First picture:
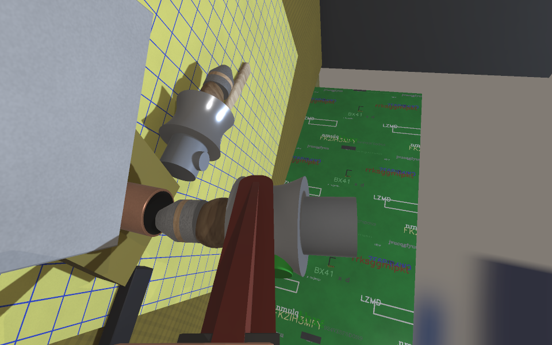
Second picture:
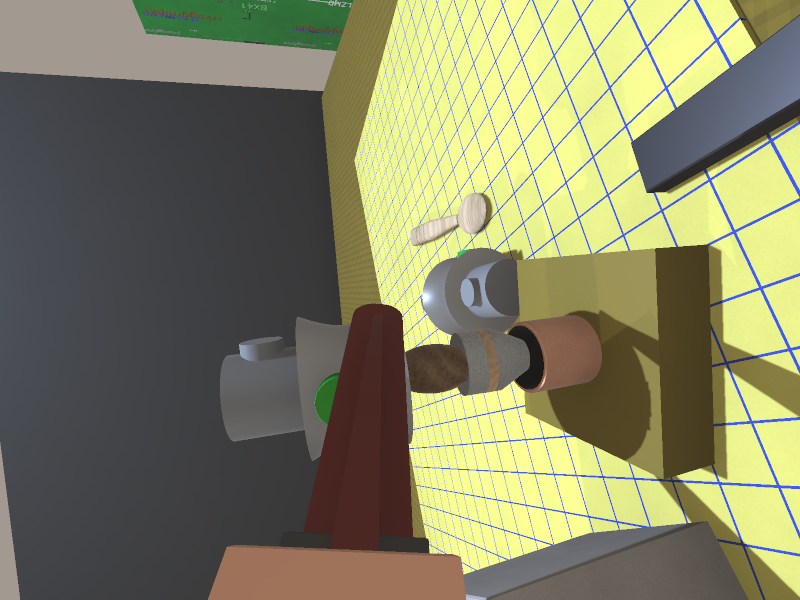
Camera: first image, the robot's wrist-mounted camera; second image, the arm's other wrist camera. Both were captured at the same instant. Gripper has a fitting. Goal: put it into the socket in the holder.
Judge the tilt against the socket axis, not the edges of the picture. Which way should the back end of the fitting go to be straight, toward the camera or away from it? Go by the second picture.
Toward the camera, by 9°.

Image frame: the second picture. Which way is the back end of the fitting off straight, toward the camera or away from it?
Away from the camera, by 9°.

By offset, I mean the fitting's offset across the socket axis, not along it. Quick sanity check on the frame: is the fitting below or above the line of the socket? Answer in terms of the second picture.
Above

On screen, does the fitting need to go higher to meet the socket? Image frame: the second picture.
No

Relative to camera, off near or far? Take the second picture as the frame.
Near

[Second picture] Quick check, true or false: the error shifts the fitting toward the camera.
True

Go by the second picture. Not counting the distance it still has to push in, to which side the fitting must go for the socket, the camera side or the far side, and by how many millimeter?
To the far side, 3.7 mm.
